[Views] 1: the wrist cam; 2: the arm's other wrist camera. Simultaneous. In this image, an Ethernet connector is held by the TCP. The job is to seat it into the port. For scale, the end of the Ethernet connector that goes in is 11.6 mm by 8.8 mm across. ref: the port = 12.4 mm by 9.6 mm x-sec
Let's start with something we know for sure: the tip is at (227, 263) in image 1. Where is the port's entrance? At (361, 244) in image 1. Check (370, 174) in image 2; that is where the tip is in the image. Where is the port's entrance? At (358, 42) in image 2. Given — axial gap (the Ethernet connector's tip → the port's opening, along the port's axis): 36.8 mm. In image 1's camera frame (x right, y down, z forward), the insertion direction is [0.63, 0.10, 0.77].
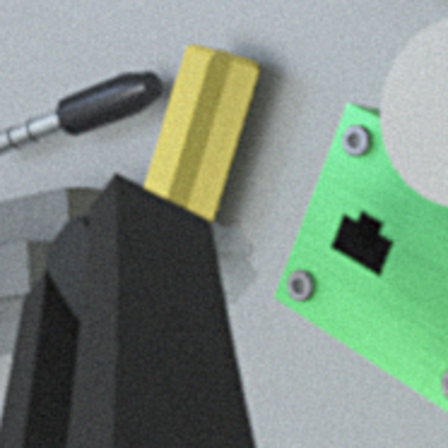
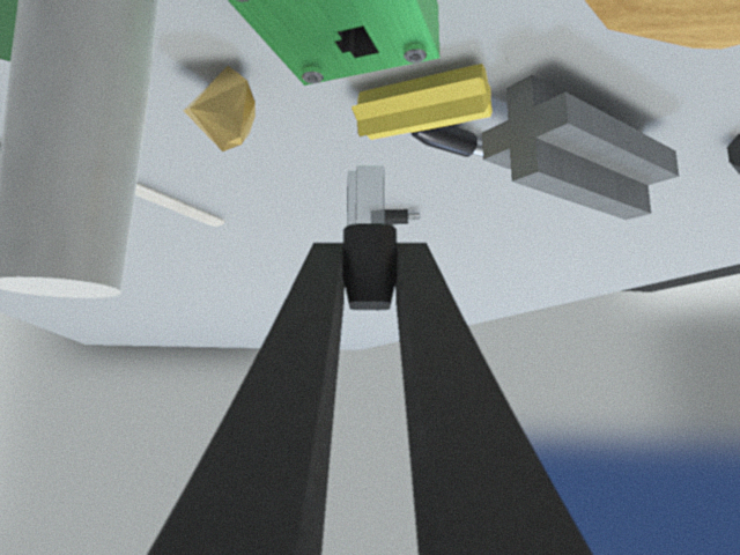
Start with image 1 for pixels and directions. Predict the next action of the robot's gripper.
Turn the Ethernet connector 20° counterclockwise, as seen from its back end. Shift the Ethernet connector 2.7 mm up in the image and 1.6 mm towards the camera. Then slide it straight in.

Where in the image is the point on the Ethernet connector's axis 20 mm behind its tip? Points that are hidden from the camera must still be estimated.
(141, 266)

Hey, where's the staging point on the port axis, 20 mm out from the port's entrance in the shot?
(297, 245)

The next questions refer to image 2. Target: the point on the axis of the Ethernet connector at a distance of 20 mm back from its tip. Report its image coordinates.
(370, 253)

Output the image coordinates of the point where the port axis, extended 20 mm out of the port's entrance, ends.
(358, 113)

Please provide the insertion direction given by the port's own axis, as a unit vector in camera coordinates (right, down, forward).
[0.00, -0.98, 0.21]

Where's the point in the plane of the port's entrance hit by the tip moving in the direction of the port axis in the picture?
(370, 40)

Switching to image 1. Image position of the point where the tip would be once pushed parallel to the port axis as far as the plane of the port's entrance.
(354, 259)
